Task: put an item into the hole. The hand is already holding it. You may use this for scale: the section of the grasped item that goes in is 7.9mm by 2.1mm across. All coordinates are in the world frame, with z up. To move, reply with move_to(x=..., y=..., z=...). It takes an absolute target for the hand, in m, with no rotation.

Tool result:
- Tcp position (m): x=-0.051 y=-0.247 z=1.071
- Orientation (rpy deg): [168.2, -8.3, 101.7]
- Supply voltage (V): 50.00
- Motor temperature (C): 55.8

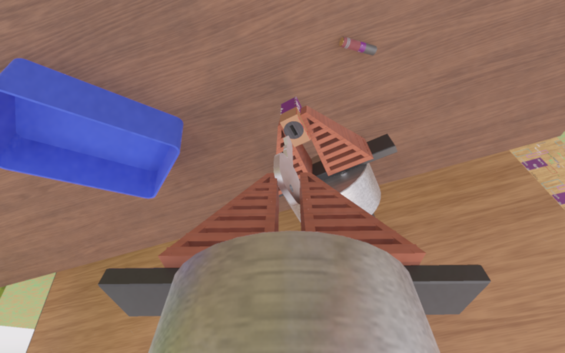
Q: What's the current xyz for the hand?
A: x=-0.051 y=-0.247 z=1.071
